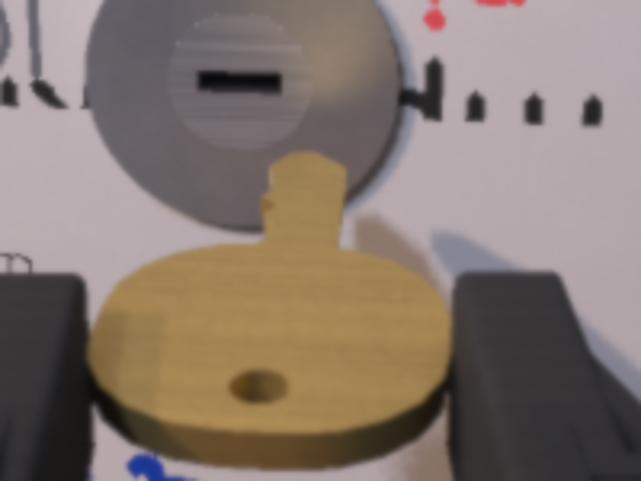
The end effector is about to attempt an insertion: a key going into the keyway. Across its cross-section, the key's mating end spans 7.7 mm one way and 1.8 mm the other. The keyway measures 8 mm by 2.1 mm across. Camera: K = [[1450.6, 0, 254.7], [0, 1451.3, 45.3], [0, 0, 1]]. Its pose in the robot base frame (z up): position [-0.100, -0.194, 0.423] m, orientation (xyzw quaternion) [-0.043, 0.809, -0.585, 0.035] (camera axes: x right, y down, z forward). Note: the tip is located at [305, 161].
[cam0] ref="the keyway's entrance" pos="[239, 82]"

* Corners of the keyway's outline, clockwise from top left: [197, 70], [282, 72], [282, 94], [197, 91]
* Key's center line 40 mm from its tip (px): [256, 423]
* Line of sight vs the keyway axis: 20.9 degrees
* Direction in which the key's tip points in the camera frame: [0.11, -0.34, 0.93]
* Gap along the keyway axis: 7.2 mm
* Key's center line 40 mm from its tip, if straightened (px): [255, 408]
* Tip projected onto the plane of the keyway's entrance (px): [311, 132]
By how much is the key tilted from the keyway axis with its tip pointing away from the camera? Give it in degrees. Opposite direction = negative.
-1.6
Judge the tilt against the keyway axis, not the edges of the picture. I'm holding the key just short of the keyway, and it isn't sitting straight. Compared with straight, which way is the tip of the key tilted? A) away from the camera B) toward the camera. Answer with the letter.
B
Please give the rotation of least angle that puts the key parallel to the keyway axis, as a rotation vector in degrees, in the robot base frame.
[2, 0, 0]
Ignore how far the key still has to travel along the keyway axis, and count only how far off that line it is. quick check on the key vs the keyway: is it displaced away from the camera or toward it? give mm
away from the camera, 2.9 mm
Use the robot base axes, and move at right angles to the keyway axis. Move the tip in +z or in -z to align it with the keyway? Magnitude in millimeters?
+z, 4.7 mm
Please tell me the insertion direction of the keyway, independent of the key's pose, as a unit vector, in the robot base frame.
[0.00, -1.00, 0.00]
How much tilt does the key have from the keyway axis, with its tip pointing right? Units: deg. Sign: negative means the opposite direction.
-0.4
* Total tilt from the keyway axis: 1.6 degrees
